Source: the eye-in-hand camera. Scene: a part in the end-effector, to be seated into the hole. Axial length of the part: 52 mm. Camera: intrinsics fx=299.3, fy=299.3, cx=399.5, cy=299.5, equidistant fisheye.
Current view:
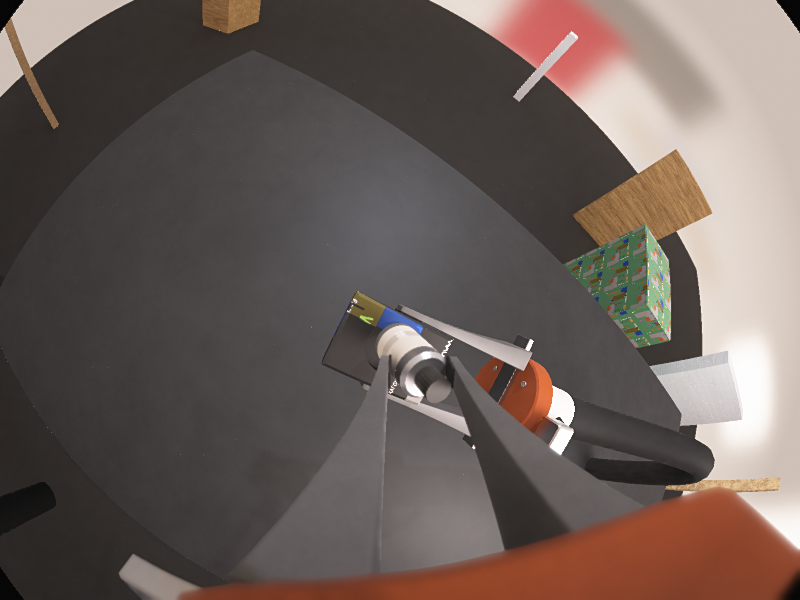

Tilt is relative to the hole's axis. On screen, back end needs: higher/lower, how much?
Higher, 14°
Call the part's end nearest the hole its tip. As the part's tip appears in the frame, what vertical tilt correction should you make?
Tip tilted down
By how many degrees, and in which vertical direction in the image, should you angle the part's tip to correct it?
14° down
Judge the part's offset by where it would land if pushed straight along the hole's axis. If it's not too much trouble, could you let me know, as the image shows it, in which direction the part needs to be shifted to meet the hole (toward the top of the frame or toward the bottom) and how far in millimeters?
Toward the bottom of the frame, 7.1 mm
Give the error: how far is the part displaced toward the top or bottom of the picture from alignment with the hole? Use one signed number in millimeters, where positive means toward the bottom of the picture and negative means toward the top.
-7.1 mm
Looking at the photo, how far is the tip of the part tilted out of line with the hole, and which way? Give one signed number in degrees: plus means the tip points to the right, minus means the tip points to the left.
-11°
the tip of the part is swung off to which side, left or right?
left
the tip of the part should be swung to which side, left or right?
right
